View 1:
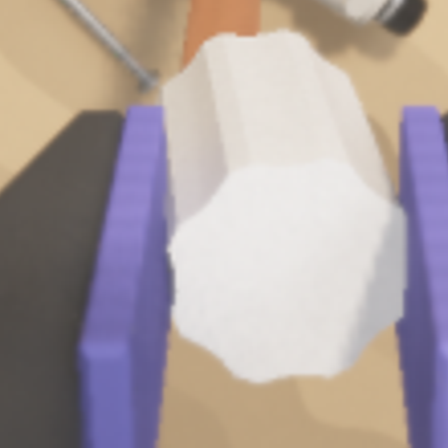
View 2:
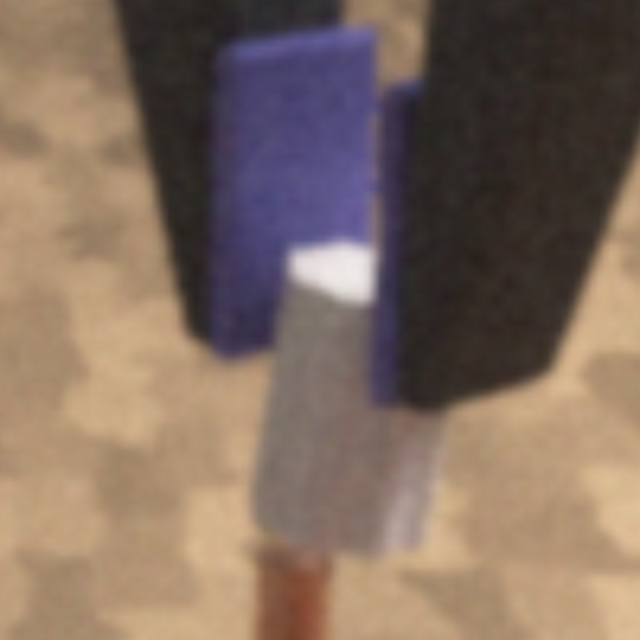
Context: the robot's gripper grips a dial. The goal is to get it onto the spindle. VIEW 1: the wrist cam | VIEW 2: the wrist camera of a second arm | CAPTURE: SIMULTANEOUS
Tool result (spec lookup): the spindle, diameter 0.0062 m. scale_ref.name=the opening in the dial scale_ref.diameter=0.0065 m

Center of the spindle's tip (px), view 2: [294, 546]
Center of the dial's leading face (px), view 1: [255, 123]
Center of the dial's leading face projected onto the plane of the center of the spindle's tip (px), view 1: [256, 107]
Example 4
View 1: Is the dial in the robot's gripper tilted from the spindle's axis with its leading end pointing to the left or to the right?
Left
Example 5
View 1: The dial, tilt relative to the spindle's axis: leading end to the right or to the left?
Left
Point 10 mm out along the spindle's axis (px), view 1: [208, 199]
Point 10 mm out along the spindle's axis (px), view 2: [298, 427]
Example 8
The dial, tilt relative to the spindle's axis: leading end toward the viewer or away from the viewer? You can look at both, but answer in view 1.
Away
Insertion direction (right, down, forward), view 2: [-0.03, 0.93, 0.36]
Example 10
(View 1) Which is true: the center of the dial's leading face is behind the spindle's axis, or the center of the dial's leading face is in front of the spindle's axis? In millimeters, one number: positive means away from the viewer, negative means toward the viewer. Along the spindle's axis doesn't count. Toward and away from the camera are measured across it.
-1.7
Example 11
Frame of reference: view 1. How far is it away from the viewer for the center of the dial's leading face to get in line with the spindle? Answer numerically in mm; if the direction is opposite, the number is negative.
1.7
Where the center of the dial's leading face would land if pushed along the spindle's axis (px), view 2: [335, 551]
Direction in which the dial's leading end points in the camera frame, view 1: [-0.12, -0.25, 0.96]
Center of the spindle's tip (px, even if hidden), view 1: [214, 126]
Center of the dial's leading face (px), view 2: [336, 523]
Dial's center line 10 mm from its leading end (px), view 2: [357, 407]
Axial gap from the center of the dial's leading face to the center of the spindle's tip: 2.4 mm
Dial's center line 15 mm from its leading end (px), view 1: [280, 225]
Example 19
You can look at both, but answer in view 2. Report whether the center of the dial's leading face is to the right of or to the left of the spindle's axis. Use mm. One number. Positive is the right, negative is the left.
3.3
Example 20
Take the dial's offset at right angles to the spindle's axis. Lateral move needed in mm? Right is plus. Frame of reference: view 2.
-3.3 mm
